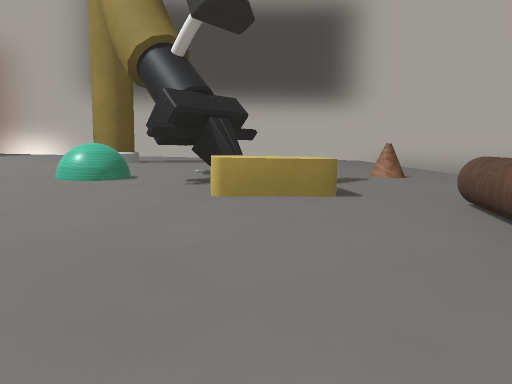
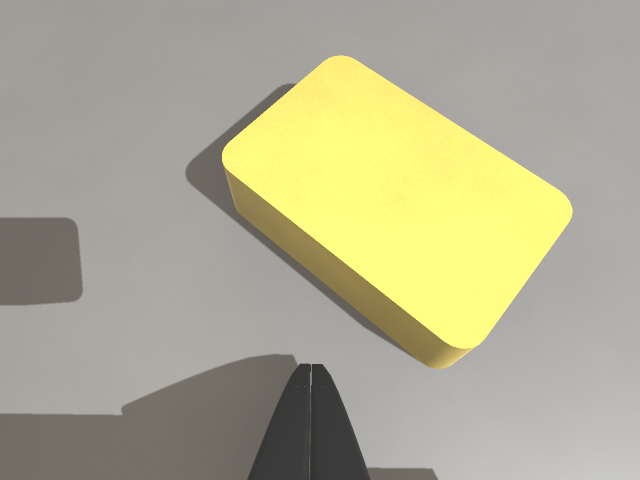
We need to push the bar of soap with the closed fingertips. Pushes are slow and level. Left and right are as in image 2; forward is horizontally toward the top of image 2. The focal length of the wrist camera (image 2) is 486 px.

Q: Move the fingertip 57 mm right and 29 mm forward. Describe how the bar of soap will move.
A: It slides, and turns counterclockwise by about 30° (seen from above).
